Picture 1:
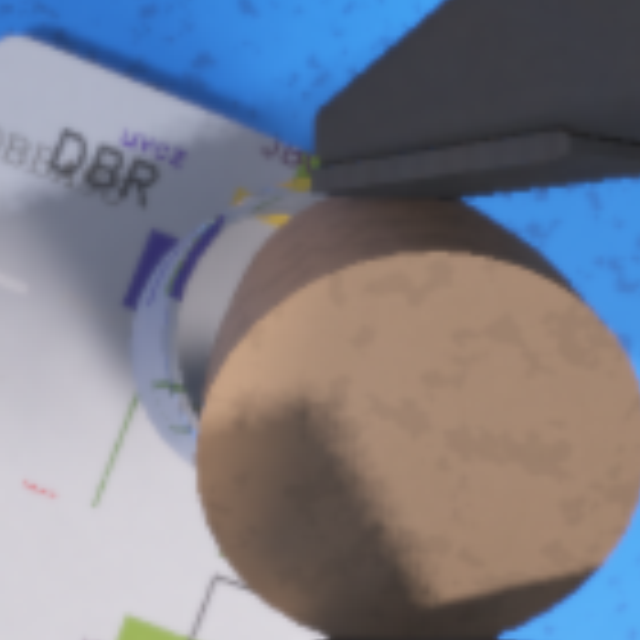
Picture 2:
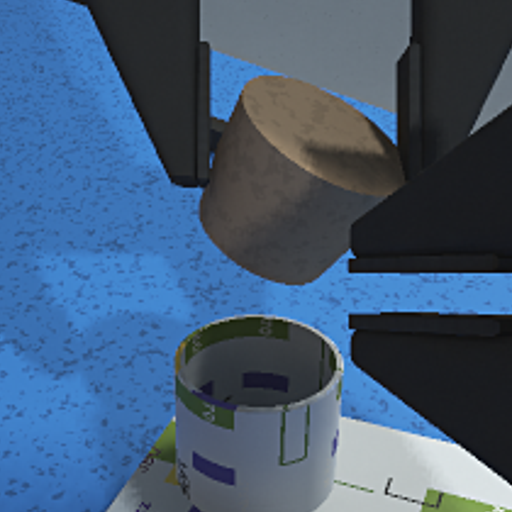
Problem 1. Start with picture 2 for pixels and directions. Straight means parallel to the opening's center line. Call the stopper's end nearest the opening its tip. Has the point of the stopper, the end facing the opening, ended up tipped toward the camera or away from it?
Away from it

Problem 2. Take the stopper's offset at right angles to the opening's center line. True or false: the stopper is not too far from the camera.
True

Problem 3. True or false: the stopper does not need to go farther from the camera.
False

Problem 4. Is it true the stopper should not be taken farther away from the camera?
No

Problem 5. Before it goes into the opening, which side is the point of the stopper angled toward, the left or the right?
It's angled toward the left.
